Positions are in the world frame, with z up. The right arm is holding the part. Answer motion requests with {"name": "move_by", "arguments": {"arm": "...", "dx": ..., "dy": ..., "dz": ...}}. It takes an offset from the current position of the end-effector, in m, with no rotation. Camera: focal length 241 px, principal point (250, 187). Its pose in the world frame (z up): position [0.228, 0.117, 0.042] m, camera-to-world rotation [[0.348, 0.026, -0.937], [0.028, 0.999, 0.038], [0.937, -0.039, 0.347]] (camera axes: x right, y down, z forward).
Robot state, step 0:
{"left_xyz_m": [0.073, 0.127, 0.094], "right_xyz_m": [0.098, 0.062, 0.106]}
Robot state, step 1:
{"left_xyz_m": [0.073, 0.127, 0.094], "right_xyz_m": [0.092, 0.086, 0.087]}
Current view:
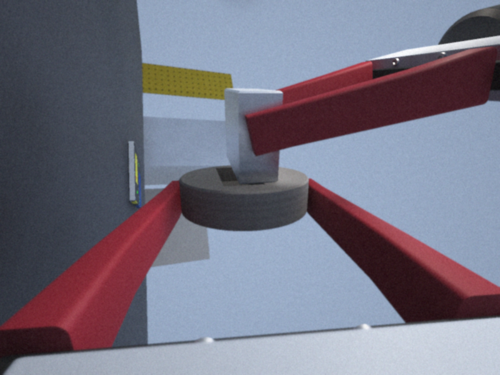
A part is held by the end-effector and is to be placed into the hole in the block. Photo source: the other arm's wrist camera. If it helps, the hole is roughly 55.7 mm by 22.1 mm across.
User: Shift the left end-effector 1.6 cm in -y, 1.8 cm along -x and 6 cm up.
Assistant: {"name": "move_by", "arguments": {"arm": "left", "dx": -0.018, "dy": -0.016, "dz": 0.060}}
